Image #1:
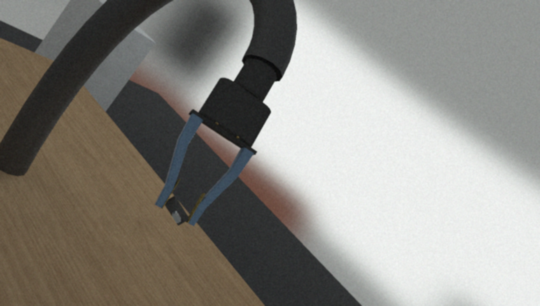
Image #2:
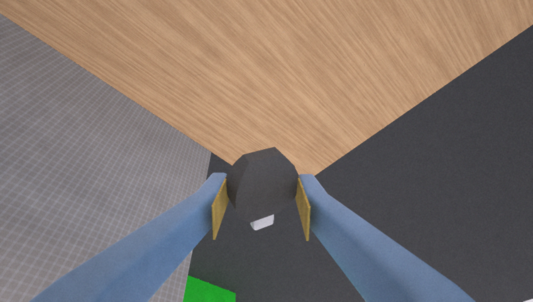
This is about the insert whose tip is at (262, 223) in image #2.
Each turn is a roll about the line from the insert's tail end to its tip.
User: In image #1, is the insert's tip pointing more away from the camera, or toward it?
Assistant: toward
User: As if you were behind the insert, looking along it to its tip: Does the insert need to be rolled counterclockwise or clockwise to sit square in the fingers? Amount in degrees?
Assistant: clockwise, 27 degrees
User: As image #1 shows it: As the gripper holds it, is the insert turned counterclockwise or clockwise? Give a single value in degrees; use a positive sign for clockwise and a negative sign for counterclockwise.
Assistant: 27
